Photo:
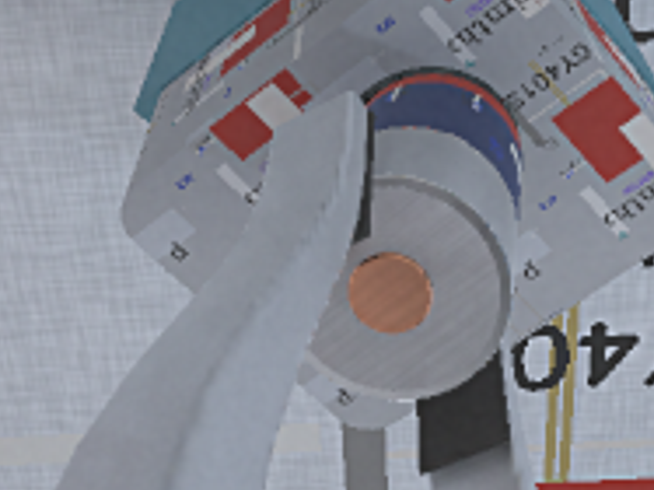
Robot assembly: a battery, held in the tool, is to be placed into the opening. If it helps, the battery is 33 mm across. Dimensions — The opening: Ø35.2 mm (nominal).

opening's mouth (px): (428, 148)
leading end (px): (435, 158)
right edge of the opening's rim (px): (519, 136)
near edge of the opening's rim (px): (418, 67)
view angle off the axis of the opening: 30.1°
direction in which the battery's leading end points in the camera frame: [0.13, -0.22, 0.97]
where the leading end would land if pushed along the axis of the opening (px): (433, 146)
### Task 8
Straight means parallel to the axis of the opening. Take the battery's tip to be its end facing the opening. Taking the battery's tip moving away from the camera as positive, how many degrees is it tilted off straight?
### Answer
14.3°
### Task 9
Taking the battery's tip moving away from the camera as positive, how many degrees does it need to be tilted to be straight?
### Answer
-14.3°
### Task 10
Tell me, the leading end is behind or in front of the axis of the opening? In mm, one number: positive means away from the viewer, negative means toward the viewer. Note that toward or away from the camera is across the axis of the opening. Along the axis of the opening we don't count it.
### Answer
-0.3
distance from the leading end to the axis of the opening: 1.0 mm
